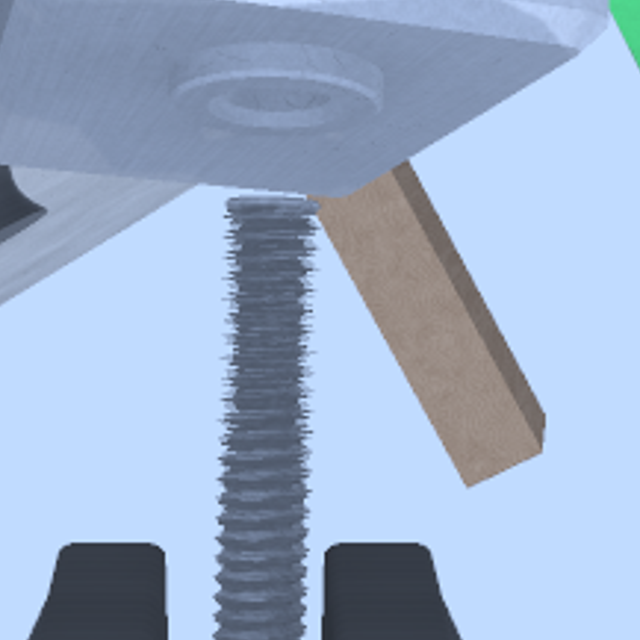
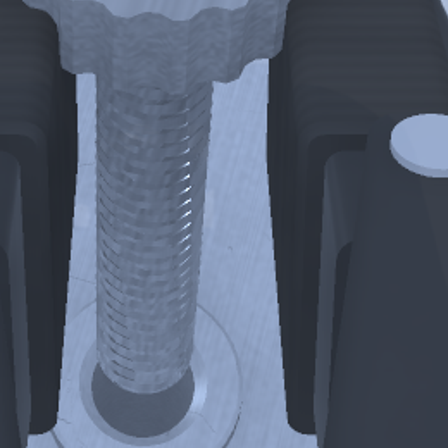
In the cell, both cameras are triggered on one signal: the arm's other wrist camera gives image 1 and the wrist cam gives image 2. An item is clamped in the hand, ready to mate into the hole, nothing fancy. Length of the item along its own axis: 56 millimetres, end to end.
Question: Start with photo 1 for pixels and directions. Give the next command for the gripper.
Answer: Swing the item's tail end 7.2 degrees nearer to the camera, pivoting on its tip. Then guide it straight in.
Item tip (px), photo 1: (272, 200)
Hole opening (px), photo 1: (275, 108)
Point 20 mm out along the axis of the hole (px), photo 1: (267, 357)
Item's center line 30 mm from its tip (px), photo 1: (261, 569)
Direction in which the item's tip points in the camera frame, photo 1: [0.03, -0.99, -0.11]
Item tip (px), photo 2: (144, 351)
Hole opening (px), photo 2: (143, 381)
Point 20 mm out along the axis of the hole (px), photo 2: (148, 290)
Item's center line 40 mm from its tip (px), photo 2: (155, 56)
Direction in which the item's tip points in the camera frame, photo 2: [-0.03, 0.70, 0.72]
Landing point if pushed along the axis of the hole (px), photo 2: (143, 382)
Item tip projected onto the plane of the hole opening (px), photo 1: (275, 108)
